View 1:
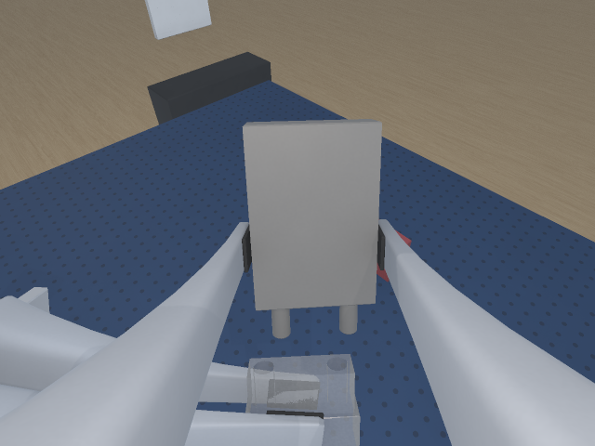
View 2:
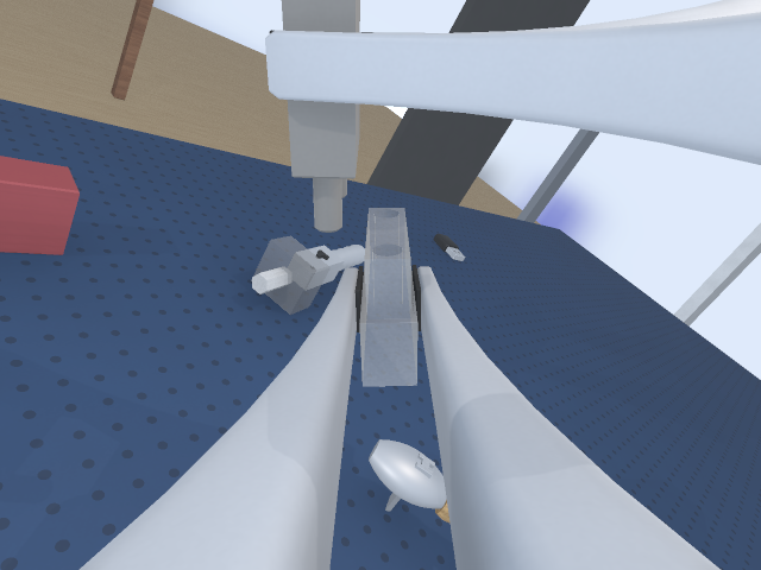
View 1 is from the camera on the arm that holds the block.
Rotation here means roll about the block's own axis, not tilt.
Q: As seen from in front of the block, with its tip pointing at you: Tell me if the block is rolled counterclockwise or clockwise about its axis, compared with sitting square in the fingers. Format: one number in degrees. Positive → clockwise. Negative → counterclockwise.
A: 5
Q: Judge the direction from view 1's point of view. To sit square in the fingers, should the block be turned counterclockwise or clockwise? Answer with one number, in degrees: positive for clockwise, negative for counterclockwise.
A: 5
